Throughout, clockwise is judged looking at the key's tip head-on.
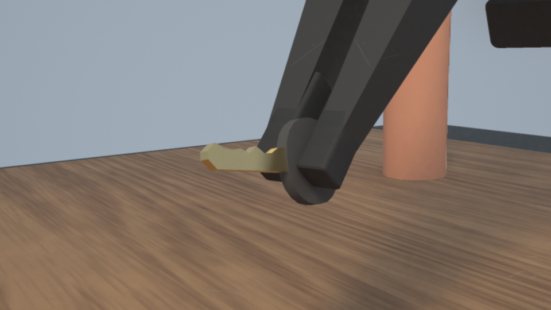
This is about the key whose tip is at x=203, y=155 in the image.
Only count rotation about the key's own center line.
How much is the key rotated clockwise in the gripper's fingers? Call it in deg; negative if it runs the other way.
-13.7
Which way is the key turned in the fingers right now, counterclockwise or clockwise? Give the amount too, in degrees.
13.7° counterclockwise
